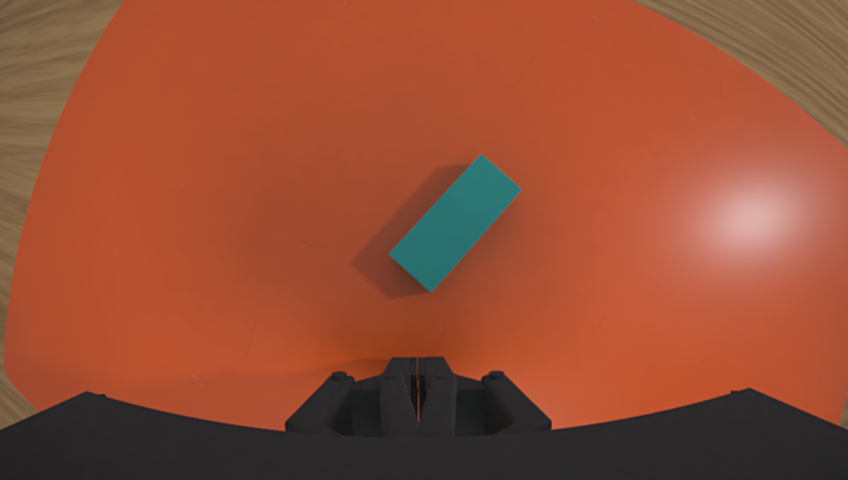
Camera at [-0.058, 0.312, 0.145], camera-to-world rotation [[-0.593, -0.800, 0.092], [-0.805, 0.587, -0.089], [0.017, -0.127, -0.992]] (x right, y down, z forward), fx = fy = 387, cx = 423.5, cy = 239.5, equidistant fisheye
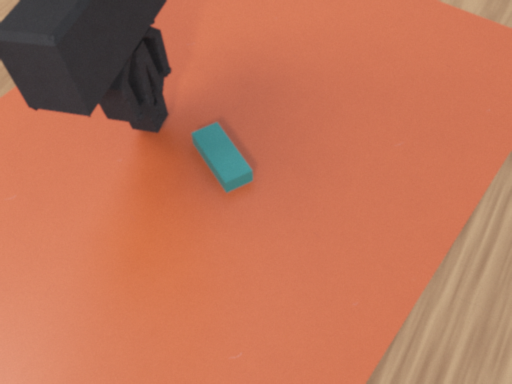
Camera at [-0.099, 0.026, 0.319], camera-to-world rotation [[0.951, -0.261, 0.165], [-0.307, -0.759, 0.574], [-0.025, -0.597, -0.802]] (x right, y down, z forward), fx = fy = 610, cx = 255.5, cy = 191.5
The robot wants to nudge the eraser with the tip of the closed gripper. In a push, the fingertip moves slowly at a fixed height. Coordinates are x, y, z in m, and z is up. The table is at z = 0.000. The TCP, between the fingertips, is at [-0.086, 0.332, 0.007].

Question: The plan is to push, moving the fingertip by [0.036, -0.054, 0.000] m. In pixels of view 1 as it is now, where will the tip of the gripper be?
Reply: [478, 215]

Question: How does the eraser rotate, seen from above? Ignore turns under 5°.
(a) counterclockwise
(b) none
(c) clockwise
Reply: b
